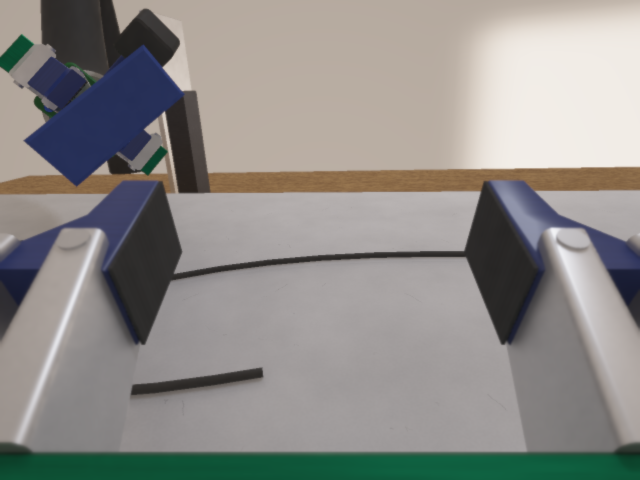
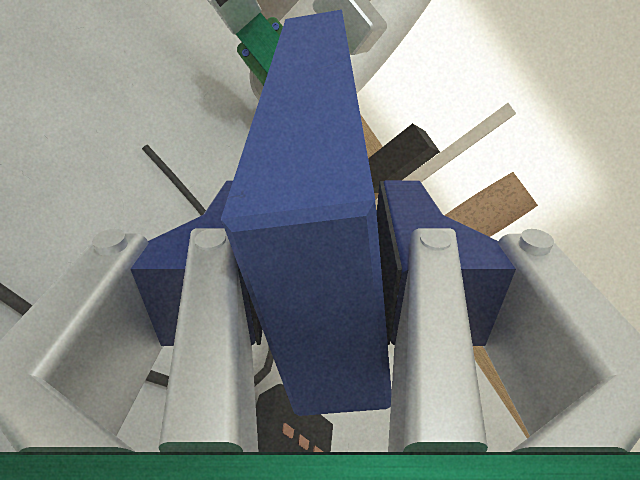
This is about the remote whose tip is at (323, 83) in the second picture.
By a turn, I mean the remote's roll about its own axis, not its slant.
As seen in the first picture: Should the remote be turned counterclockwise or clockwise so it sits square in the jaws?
Counterclockwise
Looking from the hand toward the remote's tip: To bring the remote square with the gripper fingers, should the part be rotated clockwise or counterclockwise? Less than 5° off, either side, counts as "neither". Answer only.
Clockwise
